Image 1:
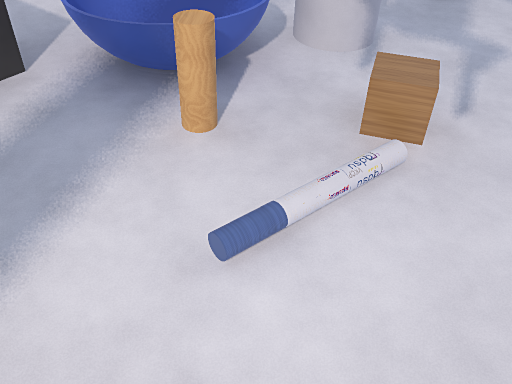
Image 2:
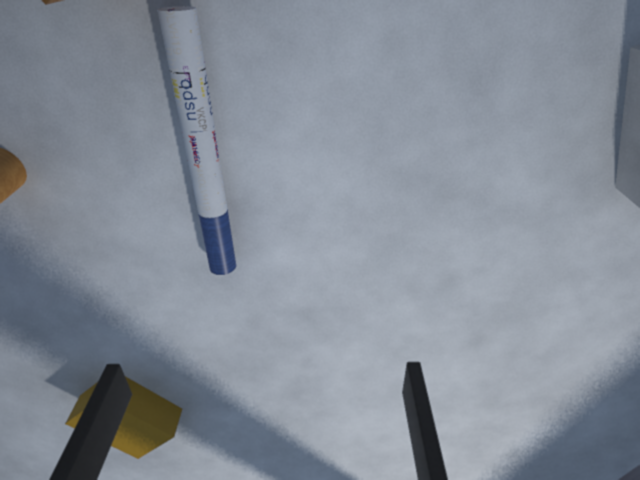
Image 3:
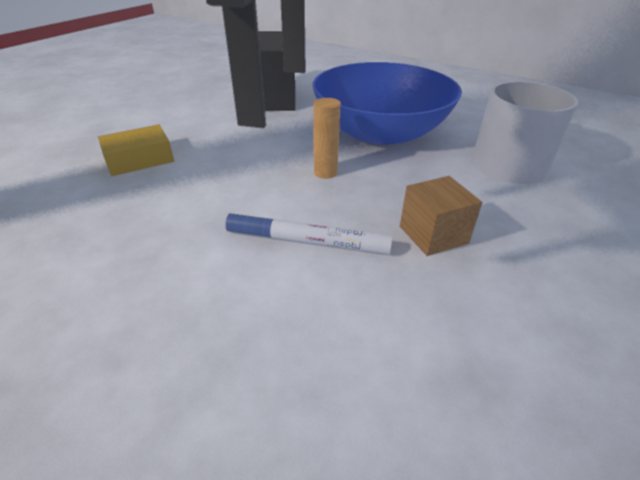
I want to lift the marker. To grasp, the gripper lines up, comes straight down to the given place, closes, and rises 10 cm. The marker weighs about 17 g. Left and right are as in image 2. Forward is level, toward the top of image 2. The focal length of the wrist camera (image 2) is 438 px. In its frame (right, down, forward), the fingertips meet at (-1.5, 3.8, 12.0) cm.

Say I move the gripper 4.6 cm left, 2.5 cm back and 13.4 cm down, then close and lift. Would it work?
Yes

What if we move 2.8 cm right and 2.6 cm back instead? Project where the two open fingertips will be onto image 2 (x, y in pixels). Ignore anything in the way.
(237, 432) and (484, 431)

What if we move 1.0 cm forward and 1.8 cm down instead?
(140, 305) and (397, 303)
